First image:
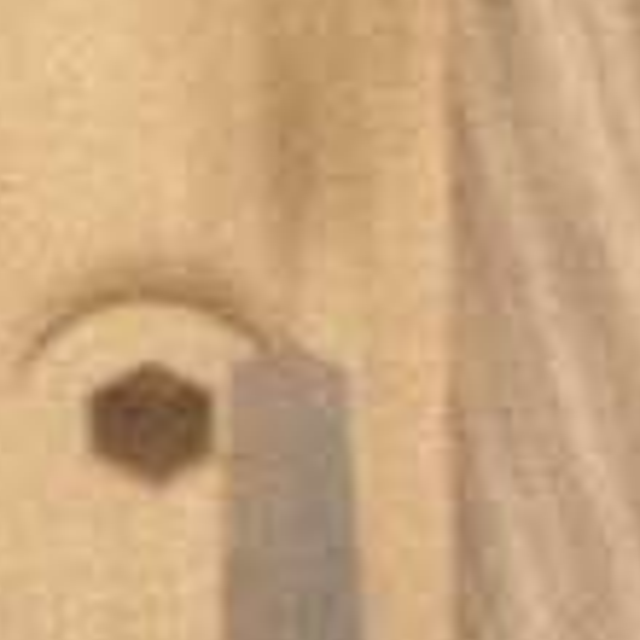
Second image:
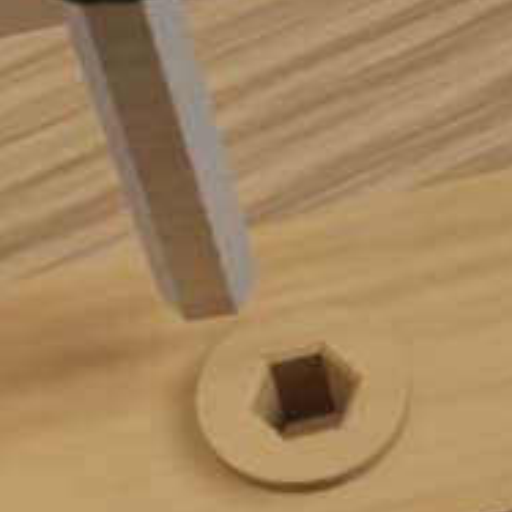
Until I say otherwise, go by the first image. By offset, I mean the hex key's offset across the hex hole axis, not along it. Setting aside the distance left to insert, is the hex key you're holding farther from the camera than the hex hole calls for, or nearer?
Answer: Nearer
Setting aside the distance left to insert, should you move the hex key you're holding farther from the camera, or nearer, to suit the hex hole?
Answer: Farther
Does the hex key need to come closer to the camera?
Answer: No.
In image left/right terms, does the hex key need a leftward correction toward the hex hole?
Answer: Yes
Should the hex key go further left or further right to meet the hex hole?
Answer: left
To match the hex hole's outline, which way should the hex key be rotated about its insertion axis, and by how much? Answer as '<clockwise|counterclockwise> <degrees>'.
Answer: counterclockwise 5
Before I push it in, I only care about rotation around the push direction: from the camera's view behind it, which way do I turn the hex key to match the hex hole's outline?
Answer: Counterclockwise
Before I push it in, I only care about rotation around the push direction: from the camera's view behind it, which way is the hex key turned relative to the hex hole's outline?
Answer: Clockwise
